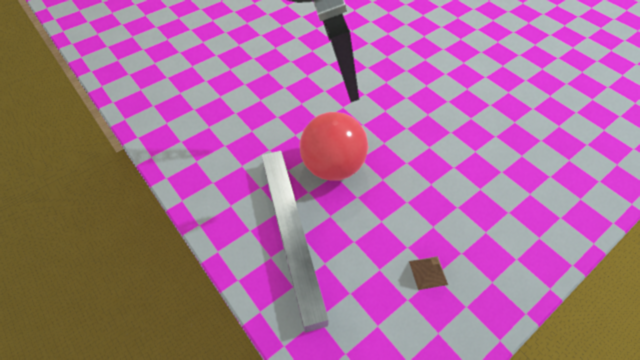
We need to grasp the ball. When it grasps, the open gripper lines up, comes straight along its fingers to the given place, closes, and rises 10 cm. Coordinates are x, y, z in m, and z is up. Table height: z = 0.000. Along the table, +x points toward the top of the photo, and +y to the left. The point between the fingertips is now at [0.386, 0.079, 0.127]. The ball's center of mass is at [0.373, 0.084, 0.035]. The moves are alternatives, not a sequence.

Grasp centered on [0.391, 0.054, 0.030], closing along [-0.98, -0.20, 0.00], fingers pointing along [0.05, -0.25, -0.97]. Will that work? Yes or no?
No

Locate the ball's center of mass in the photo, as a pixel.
[333, 146]

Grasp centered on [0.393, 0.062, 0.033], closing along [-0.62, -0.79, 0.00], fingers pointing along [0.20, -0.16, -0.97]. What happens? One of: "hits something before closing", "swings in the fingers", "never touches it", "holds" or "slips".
slips

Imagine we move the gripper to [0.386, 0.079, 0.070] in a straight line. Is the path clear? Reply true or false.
true

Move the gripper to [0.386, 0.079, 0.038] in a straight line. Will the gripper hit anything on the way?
Yes.
